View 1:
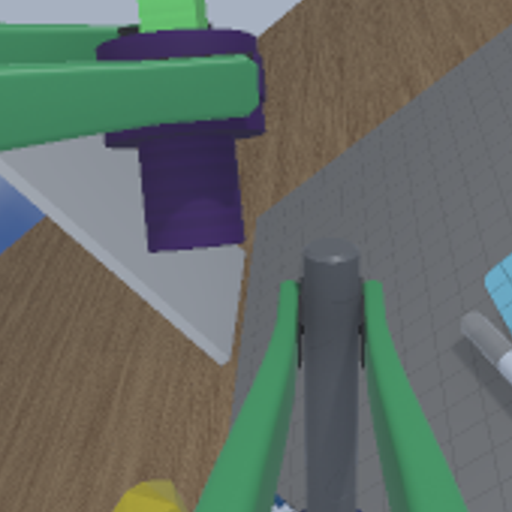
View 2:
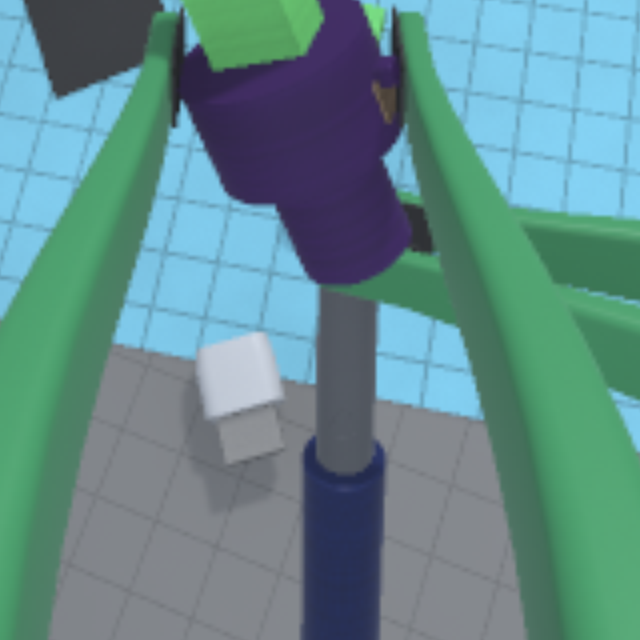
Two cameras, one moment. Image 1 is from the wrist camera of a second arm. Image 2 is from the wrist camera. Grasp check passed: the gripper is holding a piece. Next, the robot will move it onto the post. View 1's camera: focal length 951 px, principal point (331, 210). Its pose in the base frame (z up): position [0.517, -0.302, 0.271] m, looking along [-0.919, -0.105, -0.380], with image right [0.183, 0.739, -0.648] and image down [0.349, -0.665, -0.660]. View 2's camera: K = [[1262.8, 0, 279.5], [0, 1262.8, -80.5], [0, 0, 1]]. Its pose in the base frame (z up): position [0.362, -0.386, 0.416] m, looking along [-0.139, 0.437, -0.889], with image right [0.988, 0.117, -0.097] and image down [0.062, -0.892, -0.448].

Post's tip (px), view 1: (331, 246)
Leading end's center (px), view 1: (197, 247)
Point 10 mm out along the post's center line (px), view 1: (331, 199)
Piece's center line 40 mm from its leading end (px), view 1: (176, 36)
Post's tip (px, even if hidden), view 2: (351, 170)
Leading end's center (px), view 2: (357, 247)
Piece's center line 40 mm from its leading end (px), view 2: (265, 35)
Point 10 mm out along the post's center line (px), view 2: (352, 122)
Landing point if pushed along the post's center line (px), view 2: (356, 265)
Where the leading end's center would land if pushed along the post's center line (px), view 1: (198, 263)
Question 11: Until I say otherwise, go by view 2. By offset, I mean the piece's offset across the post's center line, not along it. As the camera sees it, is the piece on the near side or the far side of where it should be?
the near side
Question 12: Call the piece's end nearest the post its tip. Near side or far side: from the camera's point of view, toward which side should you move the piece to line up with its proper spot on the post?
Far side
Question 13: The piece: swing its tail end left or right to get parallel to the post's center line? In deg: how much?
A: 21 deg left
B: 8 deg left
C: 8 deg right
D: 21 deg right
D
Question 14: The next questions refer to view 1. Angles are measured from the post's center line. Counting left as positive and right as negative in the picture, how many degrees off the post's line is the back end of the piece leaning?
4°
